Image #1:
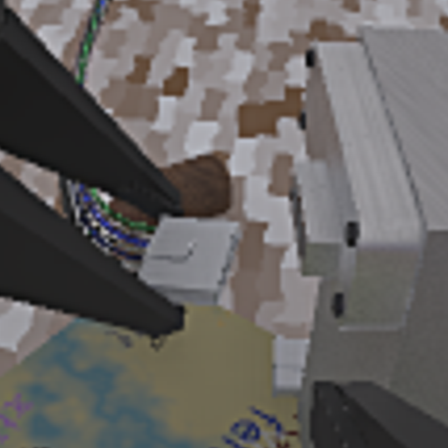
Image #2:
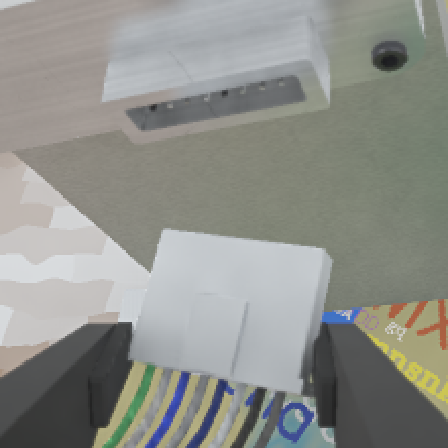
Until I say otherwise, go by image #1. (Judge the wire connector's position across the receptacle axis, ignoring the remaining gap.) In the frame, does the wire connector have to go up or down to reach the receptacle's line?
It has to go up in the frame.
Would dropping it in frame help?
No
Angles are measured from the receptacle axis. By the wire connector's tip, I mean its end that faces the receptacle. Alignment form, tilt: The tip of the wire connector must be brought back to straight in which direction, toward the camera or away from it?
The tip must be brought back 16.4° away from the camera.
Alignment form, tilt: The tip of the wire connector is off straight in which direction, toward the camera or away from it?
The tip is off straight by 16.4° toward the camera.
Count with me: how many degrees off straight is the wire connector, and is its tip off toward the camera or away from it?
16.4 degrees, toward the camera.
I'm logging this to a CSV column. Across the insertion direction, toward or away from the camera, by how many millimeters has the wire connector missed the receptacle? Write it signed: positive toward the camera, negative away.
-9.2
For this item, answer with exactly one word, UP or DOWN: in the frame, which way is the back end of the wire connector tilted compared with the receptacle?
UP
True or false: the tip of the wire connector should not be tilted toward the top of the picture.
False
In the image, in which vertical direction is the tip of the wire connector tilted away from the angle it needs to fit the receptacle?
Down
